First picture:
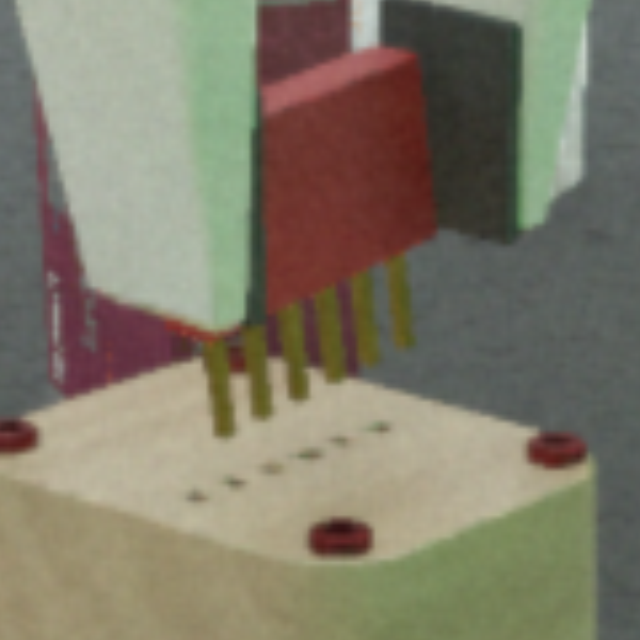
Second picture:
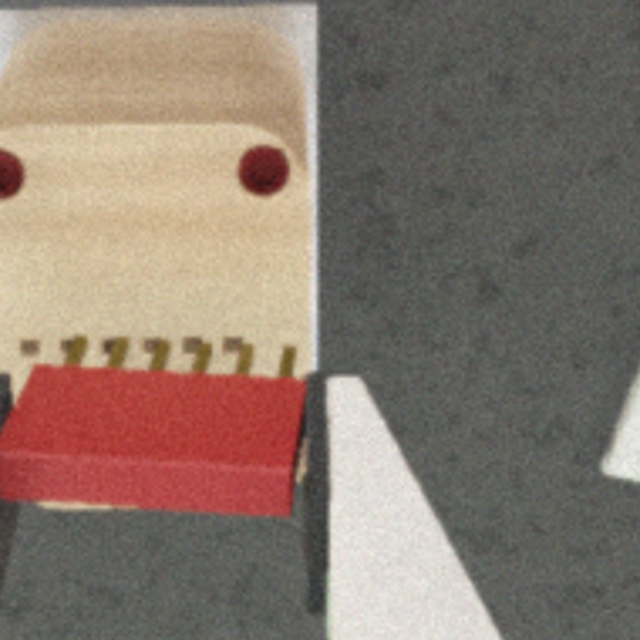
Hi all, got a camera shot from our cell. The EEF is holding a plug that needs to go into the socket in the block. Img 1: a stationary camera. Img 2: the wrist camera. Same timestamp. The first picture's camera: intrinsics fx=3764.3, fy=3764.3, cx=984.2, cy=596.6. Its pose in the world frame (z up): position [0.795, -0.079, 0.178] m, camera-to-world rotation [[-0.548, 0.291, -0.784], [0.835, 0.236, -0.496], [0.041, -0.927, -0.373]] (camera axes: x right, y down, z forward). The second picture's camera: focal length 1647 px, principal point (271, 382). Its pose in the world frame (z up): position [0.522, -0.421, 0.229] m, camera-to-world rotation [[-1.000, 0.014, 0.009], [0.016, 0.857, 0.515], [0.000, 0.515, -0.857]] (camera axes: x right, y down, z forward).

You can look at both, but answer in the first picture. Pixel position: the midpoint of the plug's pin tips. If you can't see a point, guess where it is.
(317, 389)
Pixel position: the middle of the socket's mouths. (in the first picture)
(290, 460)
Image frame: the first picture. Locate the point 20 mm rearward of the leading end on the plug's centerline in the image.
(294, 198)
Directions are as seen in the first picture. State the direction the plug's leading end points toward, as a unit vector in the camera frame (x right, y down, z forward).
[0.03, 0.89, 0.45]
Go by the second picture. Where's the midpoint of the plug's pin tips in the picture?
(185, 345)
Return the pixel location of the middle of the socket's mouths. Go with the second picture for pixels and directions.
(131, 347)
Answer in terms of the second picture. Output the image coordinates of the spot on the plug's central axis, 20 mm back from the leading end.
(157, 432)
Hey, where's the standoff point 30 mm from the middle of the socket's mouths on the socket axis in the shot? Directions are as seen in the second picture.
(111, 484)
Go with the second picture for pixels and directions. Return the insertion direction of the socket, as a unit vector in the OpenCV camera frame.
[0.00, -0.51, 0.86]
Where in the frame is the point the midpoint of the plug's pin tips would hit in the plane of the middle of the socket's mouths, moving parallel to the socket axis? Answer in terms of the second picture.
(187, 326)
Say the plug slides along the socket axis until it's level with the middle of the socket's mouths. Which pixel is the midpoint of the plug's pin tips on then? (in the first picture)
(318, 435)
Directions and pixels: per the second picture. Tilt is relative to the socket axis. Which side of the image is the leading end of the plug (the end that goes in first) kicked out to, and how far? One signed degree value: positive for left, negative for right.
-6°
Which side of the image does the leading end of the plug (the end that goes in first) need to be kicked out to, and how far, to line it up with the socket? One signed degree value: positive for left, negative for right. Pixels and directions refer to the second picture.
6°
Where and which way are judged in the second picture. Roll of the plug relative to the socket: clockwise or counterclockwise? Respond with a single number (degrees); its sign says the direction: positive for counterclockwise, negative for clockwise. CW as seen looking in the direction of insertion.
-1
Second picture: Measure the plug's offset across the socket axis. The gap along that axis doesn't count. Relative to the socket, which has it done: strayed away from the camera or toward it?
toward
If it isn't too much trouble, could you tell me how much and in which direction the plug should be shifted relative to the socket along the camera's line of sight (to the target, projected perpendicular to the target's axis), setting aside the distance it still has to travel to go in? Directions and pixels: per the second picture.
3.9 mm away from the camera
